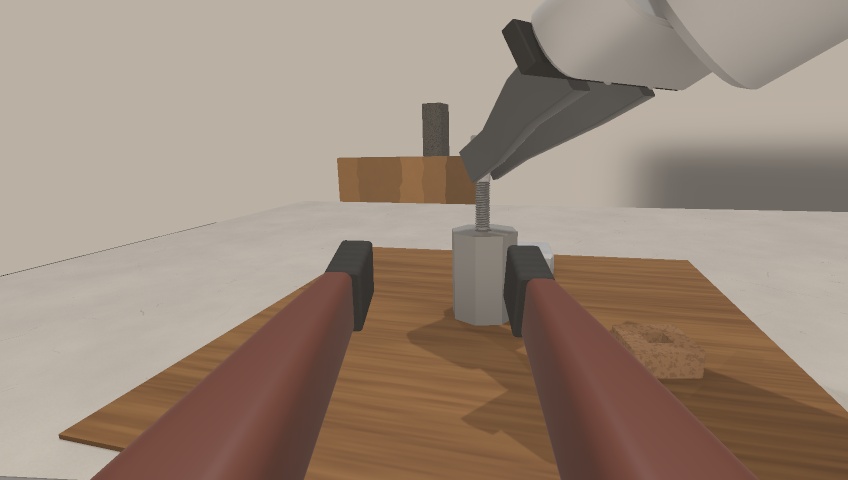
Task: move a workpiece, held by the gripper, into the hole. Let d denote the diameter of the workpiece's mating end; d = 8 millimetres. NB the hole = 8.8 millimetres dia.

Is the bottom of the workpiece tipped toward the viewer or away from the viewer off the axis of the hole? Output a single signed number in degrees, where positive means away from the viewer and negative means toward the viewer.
0

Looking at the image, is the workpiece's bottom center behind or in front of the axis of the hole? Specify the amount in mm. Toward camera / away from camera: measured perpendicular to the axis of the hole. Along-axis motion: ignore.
Hard to tell from this view: somewhere between 6.0 mm in front and 5.0 mm behind. A closer look or another angle would help.
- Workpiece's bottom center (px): (482, 228)
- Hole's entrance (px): (483, 230)
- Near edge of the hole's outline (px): (483, 232)
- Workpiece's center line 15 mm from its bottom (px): (482, 200)
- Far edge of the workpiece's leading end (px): (482, 227)
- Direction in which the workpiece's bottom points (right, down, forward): [0.03, 0.97, 0.23]
